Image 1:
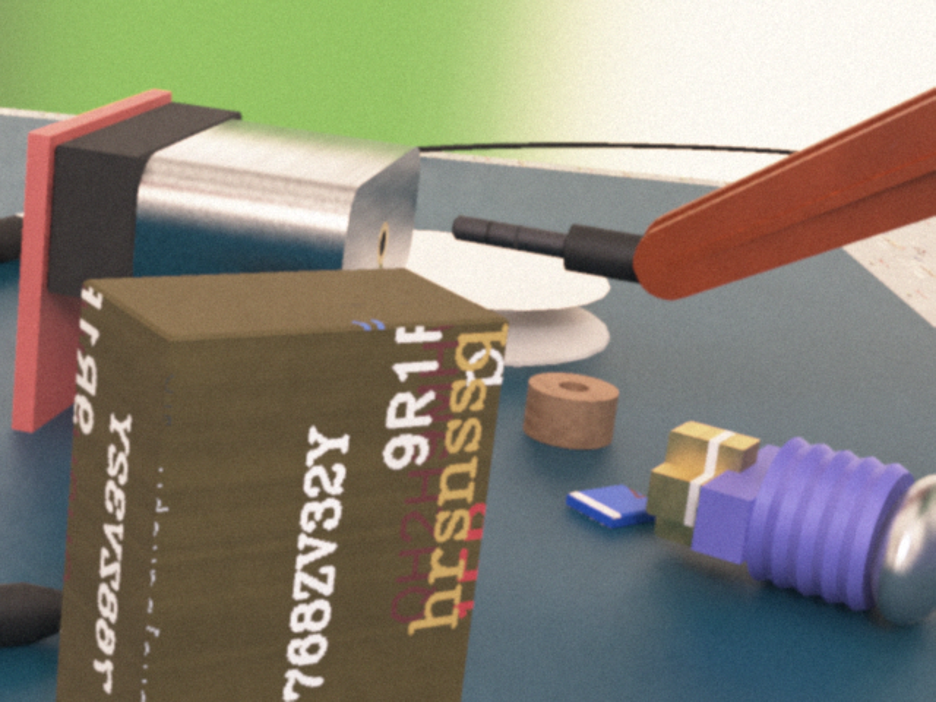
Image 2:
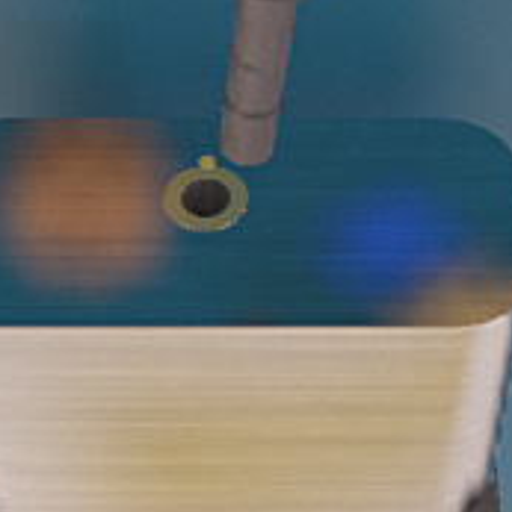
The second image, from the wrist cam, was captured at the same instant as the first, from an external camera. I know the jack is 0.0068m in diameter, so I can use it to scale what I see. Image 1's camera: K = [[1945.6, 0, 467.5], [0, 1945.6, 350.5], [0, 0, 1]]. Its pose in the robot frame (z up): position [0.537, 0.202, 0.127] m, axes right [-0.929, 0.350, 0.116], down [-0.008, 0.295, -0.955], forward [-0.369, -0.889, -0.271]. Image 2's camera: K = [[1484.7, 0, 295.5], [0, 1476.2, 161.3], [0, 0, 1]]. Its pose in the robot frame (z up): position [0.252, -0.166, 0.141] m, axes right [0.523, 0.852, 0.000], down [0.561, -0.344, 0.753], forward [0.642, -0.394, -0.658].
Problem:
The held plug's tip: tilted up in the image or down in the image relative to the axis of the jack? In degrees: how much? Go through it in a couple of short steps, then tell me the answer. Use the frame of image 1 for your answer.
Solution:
Tip at (454, 227)
30 mm back along its center line: (569, 247)
If it were straight, that would be at (572, 245)
The difference has a component of 2.3 px down in the image
At about 4.06 px/mm, that's 2.3 / 4.06 = 0.6 mm
Its back end leans asin(0.6 / 30) = 1° that way, so its tip points up in the image
Answer: 1° up
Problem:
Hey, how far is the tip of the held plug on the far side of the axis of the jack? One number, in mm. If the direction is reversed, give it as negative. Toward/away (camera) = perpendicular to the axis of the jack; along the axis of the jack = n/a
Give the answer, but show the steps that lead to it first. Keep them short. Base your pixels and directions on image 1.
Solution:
Image 1: tip at (454, 227), jack at (382, 243)
Image 2: tip at (245, 150), jack at (205, 198)
Let g be the gap along the axis, d the offset away from image 1's camera, and s the offset downward in image 1
s ≈ -6.9 mm
In image 1 it looks 17.1 mm out along the axis: 0.98 g + 0.2 d = 17.1
In image 2 it looks 5.1 mm across the axis (right is positive): -0.95 d + 0.31 s = 5.1
Solving: g = 19.0 mm, d = -7.6 mm
Answer: -7.6
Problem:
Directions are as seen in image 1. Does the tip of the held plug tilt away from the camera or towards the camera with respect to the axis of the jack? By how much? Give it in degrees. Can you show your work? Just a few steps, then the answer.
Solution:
If it were straight, the held plug would be seen about 80° from end-on
It's seen about 74° from end-on
Its back end leans 80 - 74 = 6° towards the camera, so its tip points away from the camera
Answer: 6° away
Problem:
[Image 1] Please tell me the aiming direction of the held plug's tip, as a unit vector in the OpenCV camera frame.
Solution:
[-0.95, -0.18, 0.27]
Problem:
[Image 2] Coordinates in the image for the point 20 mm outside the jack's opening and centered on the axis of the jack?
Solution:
(198, 94)
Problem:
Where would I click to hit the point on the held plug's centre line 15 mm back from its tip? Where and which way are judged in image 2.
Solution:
(258, 63)
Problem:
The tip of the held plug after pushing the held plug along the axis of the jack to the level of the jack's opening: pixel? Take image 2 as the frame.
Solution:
(249, 248)
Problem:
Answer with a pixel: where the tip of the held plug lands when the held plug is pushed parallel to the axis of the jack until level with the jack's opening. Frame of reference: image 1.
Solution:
(380, 215)
